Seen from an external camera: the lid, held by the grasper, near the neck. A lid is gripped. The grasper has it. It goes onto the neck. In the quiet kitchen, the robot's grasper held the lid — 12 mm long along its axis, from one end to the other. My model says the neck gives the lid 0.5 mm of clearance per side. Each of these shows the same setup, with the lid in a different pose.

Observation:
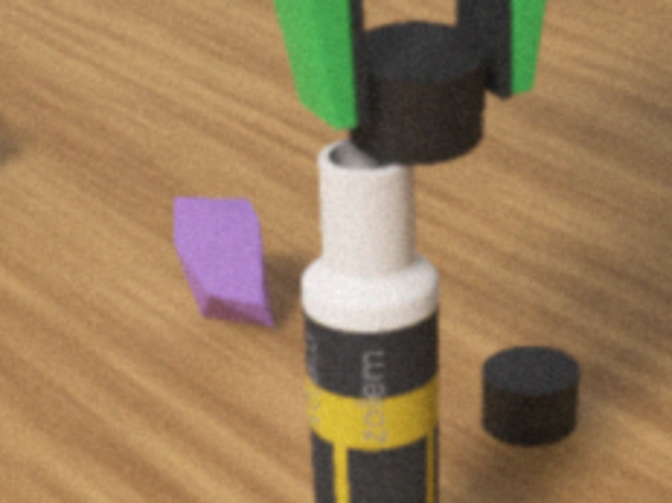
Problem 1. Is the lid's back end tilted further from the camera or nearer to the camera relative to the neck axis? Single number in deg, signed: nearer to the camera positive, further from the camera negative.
5.1
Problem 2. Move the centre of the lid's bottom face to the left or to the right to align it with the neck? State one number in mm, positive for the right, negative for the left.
-7.1
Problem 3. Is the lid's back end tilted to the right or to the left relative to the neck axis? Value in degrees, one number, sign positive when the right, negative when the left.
1.7
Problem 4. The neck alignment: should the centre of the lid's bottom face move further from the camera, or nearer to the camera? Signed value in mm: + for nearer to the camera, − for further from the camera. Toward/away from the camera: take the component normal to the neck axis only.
4.3
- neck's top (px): (366, 154)
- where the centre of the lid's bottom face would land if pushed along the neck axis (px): (415, 141)

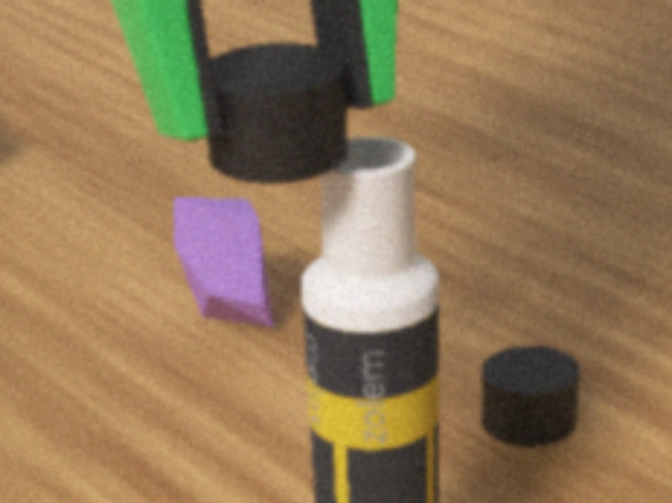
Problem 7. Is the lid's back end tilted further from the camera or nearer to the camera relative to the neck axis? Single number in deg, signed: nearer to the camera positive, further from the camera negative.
0.0
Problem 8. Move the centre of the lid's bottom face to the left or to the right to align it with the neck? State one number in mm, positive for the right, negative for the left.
12.5
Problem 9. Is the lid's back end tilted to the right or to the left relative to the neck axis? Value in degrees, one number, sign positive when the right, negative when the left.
0.0
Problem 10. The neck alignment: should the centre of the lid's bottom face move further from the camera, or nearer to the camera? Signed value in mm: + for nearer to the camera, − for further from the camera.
-5.3
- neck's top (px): (366, 154)
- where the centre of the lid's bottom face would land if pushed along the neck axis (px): (279, 174)

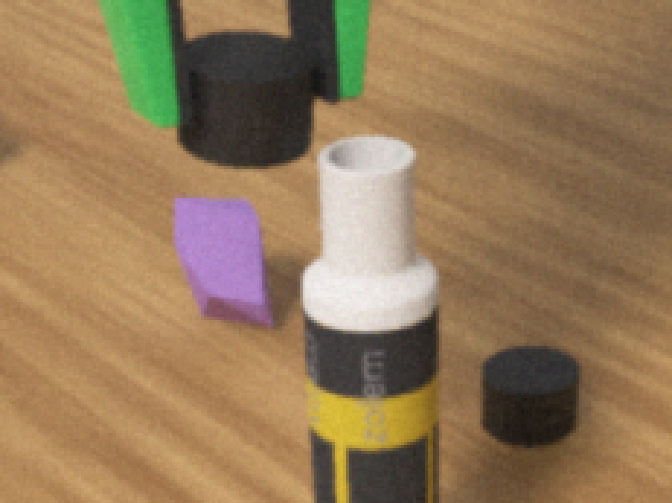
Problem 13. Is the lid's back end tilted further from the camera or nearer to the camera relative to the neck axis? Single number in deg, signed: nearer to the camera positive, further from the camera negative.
0.9
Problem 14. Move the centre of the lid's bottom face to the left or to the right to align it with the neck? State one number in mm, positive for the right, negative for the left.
17.5
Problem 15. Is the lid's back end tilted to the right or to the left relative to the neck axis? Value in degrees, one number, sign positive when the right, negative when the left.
5.6
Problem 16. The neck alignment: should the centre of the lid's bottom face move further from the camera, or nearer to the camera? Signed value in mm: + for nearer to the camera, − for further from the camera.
4.2
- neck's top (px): (366, 154)
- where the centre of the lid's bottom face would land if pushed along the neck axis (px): (245, 149)

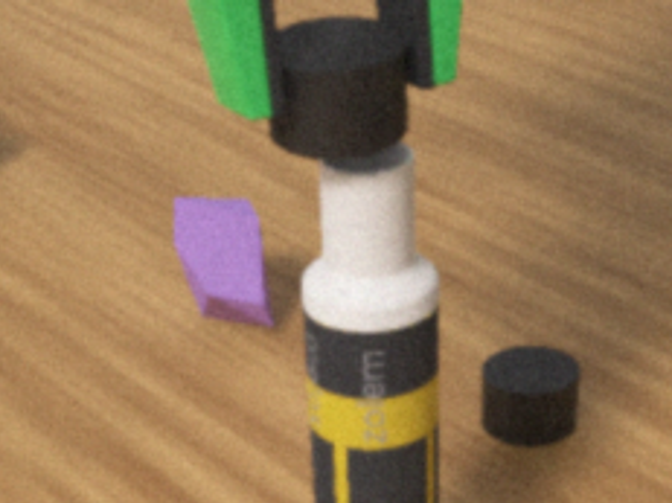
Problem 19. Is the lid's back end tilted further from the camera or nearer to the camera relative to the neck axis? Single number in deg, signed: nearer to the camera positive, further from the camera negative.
2.3
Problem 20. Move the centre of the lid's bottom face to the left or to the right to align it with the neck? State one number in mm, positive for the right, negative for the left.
3.8
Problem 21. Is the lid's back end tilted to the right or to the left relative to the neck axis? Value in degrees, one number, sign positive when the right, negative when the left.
-0.5
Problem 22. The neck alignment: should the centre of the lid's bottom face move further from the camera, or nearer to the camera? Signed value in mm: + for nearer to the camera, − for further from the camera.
-1.9
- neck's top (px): (366, 154)
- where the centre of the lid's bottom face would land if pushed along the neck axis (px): (340, 160)

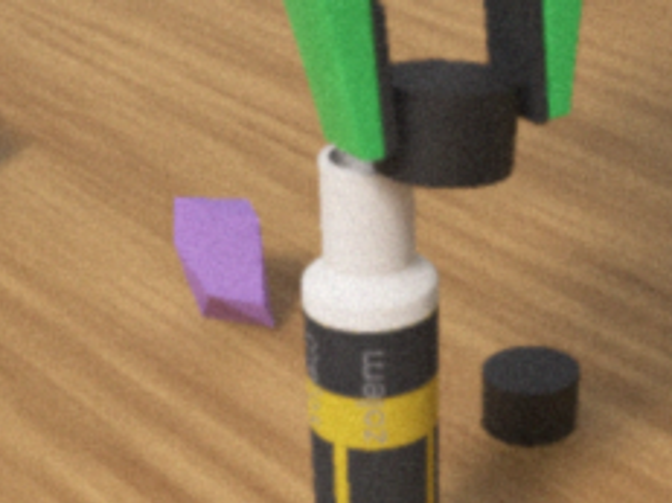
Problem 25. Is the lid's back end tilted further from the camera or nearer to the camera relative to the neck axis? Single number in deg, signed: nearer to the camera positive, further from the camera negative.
-6.7
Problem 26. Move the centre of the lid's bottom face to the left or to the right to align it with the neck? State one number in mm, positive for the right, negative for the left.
-10.6
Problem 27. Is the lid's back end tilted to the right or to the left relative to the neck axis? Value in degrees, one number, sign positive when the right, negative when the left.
3.9
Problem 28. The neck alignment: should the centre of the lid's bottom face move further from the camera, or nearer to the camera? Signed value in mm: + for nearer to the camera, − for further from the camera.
-9.3
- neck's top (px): (366, 154)
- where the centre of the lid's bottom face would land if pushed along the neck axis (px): (442, 178)

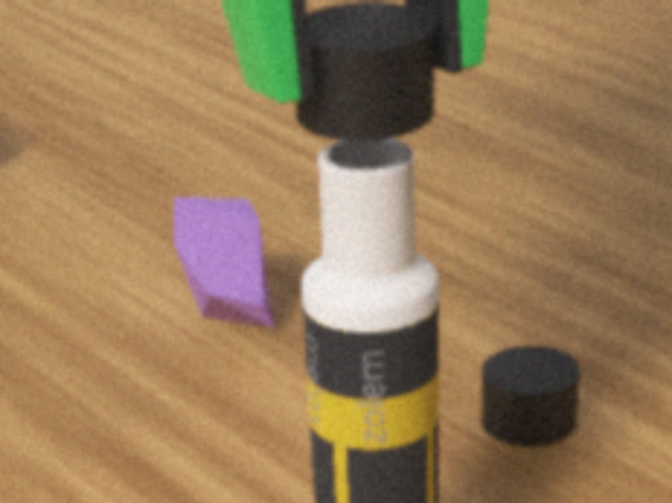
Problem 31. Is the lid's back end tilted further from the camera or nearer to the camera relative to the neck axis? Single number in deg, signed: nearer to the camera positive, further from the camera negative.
0.0
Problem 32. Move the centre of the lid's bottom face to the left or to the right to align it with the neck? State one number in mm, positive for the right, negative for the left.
0.0
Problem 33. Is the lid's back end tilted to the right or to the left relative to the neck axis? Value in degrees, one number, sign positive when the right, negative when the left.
0.0
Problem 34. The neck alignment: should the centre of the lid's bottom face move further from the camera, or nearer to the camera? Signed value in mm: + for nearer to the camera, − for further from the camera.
0.0
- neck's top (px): (366, 154)
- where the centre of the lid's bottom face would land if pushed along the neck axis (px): (366, 154)

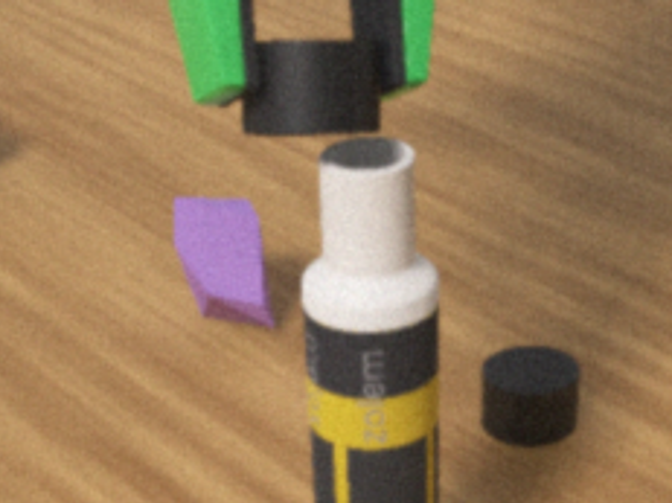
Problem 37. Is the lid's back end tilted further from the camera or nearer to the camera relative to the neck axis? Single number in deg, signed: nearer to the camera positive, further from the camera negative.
-19.8
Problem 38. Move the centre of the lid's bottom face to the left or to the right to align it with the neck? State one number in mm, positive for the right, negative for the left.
7.8
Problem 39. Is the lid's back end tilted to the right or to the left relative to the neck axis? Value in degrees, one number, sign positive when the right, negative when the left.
1.6
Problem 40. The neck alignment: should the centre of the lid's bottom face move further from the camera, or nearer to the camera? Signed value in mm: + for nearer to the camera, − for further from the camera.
0.1
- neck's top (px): (366, 154)
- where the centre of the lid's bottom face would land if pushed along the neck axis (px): (312, 156)
